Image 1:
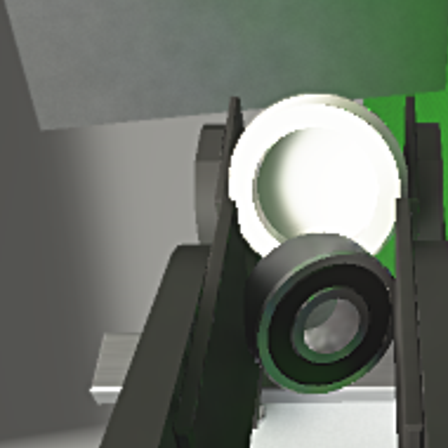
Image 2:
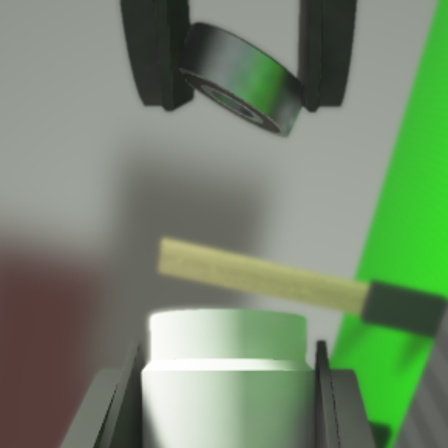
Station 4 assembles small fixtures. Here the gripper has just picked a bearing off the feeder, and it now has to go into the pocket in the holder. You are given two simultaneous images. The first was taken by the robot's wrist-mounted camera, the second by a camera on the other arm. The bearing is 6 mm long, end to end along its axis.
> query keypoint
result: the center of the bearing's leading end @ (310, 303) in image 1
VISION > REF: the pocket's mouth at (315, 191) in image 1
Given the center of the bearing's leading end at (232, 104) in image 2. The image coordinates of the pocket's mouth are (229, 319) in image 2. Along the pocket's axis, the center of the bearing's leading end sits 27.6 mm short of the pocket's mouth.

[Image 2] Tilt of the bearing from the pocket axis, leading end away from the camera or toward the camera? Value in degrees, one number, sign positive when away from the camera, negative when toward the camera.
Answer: 17.5
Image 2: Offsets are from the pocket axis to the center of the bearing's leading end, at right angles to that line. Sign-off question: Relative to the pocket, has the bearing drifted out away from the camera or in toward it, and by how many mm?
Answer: In toward the camera, 9.6 mm
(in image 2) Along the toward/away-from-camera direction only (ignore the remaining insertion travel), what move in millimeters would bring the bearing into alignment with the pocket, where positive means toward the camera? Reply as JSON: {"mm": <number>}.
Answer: {"mm": -9.6}
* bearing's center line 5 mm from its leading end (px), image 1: (329, 323)
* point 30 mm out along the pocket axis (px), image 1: (295, 221)
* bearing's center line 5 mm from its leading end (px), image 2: (249, 66)
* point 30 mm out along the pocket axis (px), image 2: (228, 119)
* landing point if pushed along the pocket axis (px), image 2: (233, 311)
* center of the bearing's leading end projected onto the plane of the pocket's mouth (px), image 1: (324, 259)
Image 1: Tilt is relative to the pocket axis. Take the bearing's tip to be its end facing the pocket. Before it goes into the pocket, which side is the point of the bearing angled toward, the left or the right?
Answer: It's angled toward the left.
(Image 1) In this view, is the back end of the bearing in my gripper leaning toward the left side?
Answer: No
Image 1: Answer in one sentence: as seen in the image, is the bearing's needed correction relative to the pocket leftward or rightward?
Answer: Its needed correction is leftward.
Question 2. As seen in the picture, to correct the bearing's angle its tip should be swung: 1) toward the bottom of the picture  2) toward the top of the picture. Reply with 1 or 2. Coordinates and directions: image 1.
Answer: 1
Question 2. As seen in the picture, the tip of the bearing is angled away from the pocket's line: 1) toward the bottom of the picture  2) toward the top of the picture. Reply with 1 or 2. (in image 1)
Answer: 2
